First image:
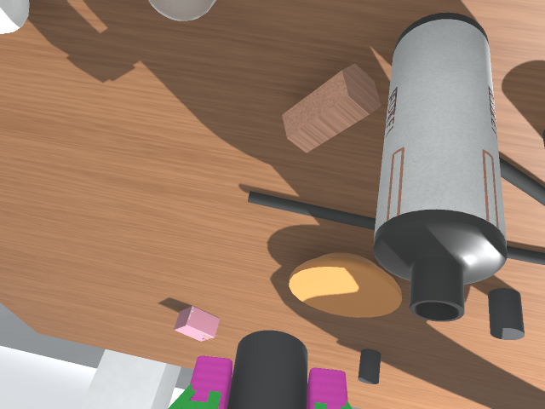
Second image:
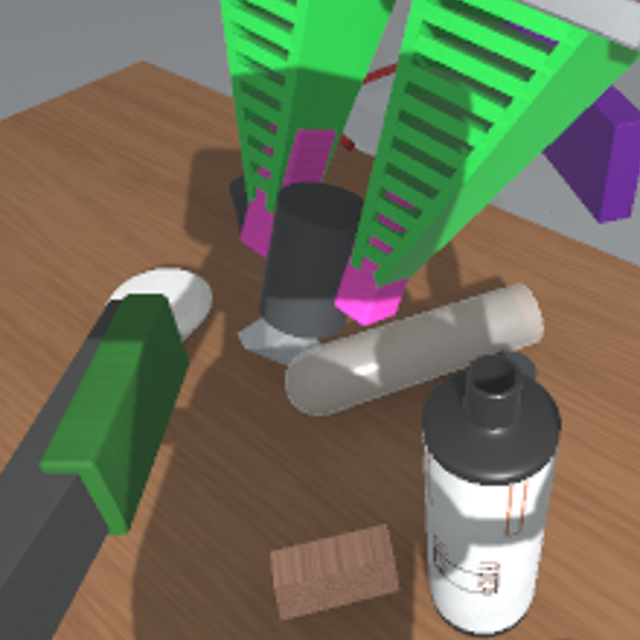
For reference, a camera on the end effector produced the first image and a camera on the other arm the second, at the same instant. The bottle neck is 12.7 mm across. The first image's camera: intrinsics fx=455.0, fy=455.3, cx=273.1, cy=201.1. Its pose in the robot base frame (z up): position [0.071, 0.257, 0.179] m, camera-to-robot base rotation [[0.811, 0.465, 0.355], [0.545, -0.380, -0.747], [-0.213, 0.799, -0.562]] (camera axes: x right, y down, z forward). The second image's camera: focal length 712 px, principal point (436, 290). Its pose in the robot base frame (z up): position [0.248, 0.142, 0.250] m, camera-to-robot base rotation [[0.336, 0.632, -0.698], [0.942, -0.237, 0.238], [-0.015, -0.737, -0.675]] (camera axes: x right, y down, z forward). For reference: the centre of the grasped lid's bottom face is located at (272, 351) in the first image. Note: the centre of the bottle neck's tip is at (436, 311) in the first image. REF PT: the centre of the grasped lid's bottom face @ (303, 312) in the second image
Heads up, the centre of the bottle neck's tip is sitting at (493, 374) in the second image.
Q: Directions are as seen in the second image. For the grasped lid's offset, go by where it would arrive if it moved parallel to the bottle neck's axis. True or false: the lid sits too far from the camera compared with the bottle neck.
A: True
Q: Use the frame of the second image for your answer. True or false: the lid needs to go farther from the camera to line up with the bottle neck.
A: False
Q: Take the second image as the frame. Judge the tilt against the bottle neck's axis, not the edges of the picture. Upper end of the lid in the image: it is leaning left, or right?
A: right
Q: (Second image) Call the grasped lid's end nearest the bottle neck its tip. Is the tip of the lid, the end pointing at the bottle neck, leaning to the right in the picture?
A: No
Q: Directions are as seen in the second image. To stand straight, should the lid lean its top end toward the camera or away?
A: toward
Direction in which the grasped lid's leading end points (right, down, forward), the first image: [0.08, -0.60, 0.80]
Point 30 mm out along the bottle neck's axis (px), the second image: (499, 272)
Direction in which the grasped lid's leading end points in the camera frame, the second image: [-0.27, 0.82, 0.51]
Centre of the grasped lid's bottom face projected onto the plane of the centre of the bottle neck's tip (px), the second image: (311, 351)
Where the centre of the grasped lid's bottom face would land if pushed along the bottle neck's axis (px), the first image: (281, 308)
